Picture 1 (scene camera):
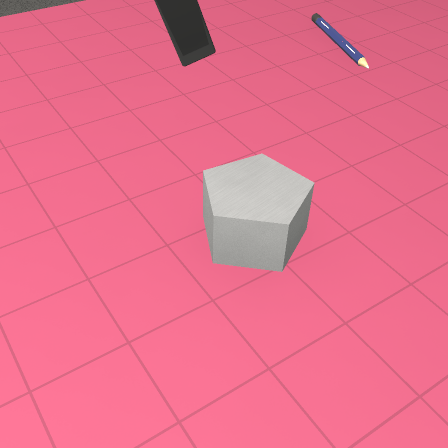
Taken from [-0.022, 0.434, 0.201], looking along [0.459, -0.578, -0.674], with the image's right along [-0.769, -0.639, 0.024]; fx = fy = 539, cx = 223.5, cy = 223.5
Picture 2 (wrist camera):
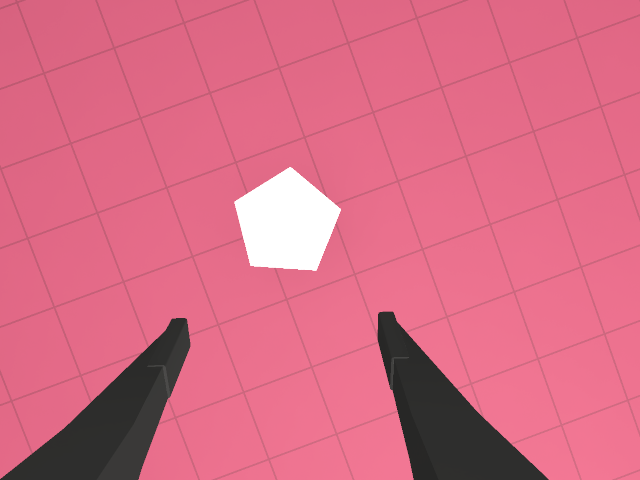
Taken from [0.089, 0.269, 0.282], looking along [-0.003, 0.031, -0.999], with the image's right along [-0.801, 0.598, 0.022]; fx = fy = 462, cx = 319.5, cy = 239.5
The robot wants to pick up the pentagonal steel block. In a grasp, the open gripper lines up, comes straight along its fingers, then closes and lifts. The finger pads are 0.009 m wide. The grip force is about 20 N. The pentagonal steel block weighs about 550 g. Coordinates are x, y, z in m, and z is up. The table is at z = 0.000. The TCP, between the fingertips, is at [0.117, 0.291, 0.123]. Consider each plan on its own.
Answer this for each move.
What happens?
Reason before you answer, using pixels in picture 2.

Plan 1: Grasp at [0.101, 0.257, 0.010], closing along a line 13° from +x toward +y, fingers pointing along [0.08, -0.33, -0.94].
Open fingertips: [246, 267] and [317, 182]
Their height above the table: 0.010 m
Way in: clear.
The fingers overlap it by 0.026 m from their tips.
Width at the pads: 0.054 m
Once gripped, the pads press on it head-on.
Weight: about 550 g
Center of mass: [288, 223]
The pads can hold that.
Answer: It's held firmly, and lifts cleanly.

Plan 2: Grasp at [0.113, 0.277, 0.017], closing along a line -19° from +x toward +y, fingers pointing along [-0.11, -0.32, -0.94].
Open fingertips: [231, 282] and [339, 249]
Their height above the table: 0.017 m
Way in: clear.
The fingers overlap it by 0.017 m from their tips.
They meet a corner or a slope.
That's too steep for friction to hold.
Answer: It slips out as the fingers close.

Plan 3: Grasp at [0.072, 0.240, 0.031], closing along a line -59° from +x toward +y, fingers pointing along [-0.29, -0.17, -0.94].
Open fingertips: [247, 143] and [358, 190]
Their height above the table: 0.031 m
Way in: clear.
The fingers overlap it by 0.003 m from their tips.
They meet a corner or a slope.
That's too steep for friction to hold.
Answer: It slips out as the fingers close.

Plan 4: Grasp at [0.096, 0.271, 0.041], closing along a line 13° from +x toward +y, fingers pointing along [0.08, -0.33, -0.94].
Open fingertips: [261, 288] and [341, 192]
Their height above the table: 0.041 m
Way in: clear.
Between the pads: nothing. They close 0.008 m short of it.
Answer: The fingers miss it, and close on air.

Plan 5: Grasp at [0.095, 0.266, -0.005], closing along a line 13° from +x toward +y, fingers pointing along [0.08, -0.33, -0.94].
Open fingertips: [265, 270] and [332, 190]
Their height above the table: -0.005 m
Way in: a finger hits the table at [346, 191].
Answer: A finger hits the table on the way in.

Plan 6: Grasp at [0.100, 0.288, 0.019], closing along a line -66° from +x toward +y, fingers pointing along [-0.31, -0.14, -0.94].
Open fingertips: [266, 238] and [365, 294]
Their height above the table: 0.019 m
Way in: a finger hits the pentagonal steel block at [247, 252].
Answer: A finger hits the pentagonal steel block on the way in.
